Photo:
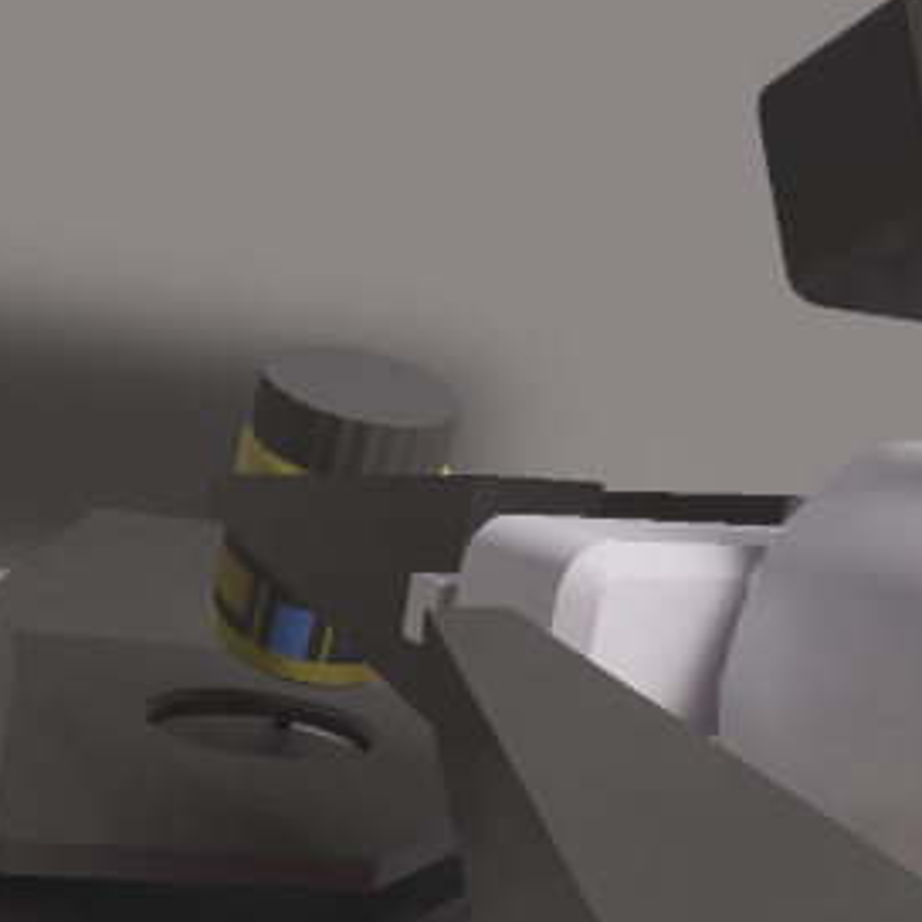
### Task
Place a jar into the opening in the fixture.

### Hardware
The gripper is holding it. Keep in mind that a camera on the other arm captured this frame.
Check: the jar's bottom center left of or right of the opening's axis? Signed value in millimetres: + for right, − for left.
6.7
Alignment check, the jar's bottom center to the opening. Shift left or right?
left
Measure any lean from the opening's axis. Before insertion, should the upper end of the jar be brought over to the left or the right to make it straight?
left
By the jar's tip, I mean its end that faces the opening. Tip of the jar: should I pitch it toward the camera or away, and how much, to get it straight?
Toward, 17°
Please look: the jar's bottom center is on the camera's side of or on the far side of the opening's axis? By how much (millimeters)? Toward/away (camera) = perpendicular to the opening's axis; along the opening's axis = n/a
Hard to tell from this view: somewhere between 4.0 mm to the far side and 15.0 mm to the far side. I'd look again from closer, or from another side.
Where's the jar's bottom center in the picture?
[304, 638]
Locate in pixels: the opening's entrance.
[260, 721]
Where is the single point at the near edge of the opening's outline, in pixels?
[255, 752]
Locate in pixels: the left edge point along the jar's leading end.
[218, 621]
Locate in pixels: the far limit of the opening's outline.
[265, 694]
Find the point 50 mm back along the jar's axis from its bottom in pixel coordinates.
[355, 414]
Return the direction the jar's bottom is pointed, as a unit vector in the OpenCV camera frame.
[-0.20, 0.82, 0.53]
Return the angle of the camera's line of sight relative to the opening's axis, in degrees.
75°
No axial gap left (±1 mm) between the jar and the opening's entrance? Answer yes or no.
no
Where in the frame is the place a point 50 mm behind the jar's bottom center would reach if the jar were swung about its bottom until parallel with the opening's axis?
[337, 394]
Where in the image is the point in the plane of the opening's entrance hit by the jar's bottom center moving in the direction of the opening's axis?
[293, 718]
